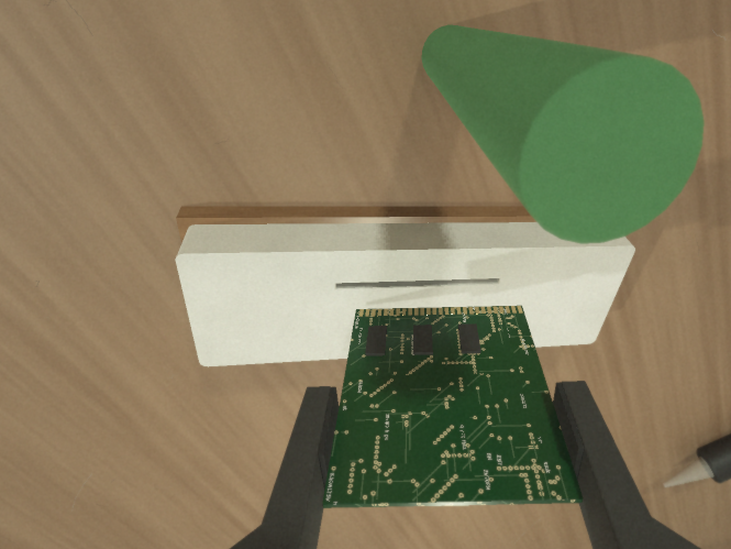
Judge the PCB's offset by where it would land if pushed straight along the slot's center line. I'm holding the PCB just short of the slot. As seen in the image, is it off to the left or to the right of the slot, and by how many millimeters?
To the right, 4.1 mm
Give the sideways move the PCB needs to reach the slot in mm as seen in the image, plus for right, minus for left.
-4.1 mm
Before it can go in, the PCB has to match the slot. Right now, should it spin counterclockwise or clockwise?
clockwise
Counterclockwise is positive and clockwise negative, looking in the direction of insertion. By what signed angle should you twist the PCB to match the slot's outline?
-7°
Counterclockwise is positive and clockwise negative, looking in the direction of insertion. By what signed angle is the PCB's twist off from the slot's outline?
+7°
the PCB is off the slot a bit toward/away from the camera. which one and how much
away, 6.8 mm
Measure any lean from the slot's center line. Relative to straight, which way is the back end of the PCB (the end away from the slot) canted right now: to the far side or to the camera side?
Camera side
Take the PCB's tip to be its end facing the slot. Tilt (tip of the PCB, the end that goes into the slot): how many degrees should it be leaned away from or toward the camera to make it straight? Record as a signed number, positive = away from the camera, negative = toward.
-8°
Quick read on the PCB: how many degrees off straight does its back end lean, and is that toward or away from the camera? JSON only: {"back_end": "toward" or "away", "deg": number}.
{"back_end": "toward", "deg": 8}
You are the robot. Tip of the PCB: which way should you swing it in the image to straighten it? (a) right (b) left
b
